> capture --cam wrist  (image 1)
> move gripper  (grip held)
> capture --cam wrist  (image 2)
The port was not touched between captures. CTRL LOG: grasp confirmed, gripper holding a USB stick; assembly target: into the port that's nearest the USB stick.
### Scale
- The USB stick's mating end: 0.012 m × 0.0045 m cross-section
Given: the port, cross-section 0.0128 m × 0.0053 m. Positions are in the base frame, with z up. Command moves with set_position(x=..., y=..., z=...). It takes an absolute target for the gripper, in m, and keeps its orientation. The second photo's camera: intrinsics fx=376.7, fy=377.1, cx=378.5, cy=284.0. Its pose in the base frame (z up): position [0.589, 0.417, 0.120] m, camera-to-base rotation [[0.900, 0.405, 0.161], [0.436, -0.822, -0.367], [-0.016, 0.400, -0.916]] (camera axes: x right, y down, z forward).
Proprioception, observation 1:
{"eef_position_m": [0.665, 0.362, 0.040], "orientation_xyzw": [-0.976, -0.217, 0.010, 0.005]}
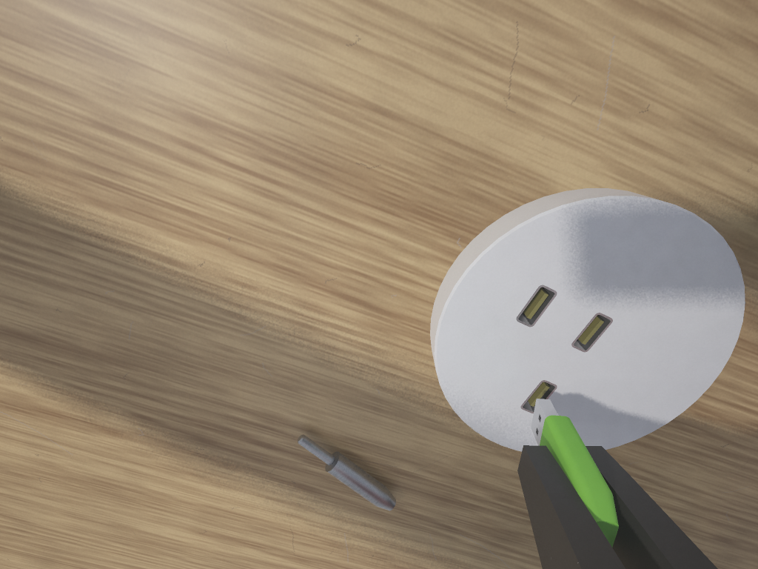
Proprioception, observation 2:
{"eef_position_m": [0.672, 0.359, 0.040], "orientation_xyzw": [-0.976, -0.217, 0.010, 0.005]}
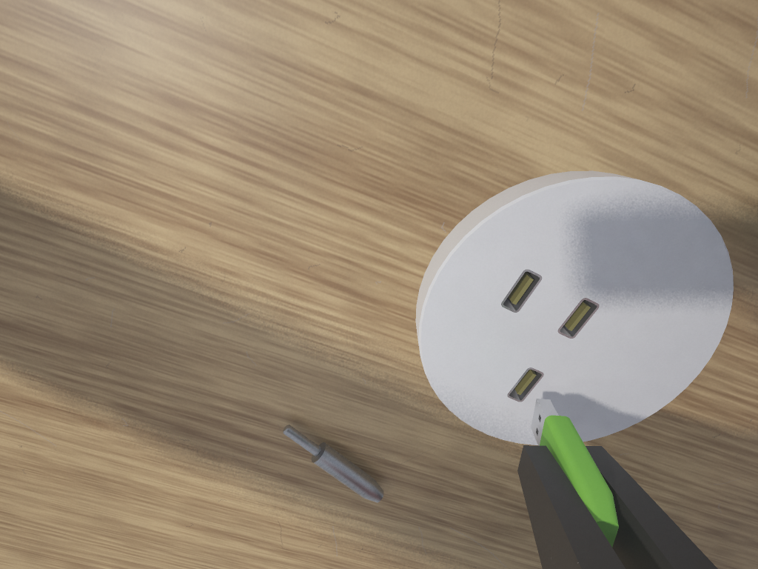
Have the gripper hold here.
set_position(x=0.672, y=0.359, z=0.040)
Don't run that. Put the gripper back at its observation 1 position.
set_position(x=0.665, y=0.362, z=0.040)
